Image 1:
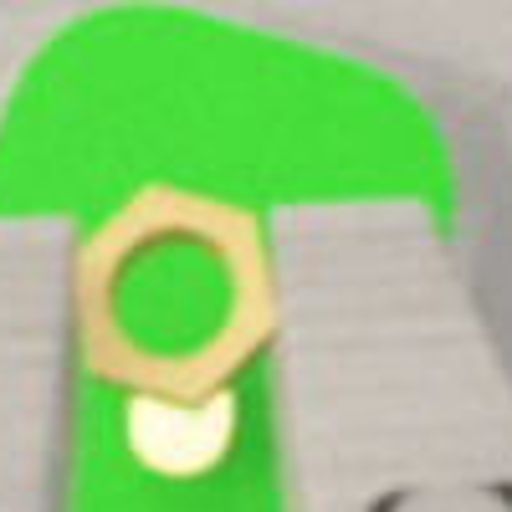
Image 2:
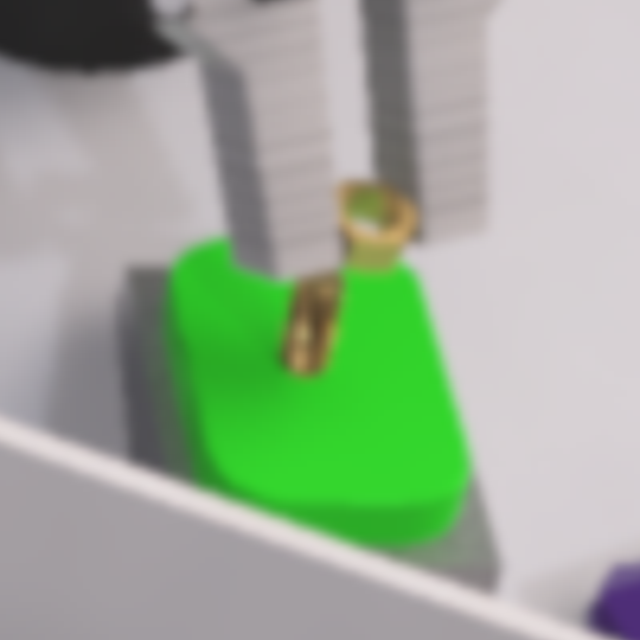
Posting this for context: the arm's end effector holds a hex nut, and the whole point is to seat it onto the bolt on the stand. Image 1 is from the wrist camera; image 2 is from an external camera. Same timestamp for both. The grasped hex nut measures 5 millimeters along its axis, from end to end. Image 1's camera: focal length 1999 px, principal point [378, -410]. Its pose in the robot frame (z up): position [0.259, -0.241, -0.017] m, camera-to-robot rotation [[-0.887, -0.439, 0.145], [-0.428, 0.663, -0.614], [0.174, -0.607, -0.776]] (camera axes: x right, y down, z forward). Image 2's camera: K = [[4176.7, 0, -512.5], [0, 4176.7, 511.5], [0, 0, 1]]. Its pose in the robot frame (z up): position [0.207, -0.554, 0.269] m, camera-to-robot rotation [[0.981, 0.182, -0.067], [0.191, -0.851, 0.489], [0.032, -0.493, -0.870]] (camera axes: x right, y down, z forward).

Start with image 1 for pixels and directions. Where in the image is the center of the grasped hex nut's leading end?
[176, 310]

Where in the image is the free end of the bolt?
[180, 419]

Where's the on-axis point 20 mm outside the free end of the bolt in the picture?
[181, 431]

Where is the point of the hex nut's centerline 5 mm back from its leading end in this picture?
[172, 292]

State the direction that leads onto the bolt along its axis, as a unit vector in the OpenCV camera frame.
[-0.09, 0.36, 0.93]

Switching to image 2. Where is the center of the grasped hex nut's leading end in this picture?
[360, 242]

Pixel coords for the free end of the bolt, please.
[321, 277]

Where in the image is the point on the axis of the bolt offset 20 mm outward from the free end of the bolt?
[349, 141]

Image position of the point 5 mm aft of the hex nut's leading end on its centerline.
[372, 211]

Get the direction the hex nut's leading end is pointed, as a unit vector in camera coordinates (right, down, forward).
[-0.12, 0.64, 0.76]

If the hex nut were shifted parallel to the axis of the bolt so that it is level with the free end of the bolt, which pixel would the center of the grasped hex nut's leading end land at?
[346, 307]

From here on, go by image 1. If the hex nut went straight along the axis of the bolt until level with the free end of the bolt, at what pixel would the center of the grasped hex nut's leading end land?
[176, 313]

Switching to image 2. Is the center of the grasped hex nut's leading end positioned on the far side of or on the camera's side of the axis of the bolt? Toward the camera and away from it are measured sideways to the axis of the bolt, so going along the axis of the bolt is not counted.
camera's side

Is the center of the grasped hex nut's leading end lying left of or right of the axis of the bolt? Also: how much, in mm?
3.5 mm right

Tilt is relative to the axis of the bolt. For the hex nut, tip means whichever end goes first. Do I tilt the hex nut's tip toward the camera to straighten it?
Yes.

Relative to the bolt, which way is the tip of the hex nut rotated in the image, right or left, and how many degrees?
Left, 7 degrees
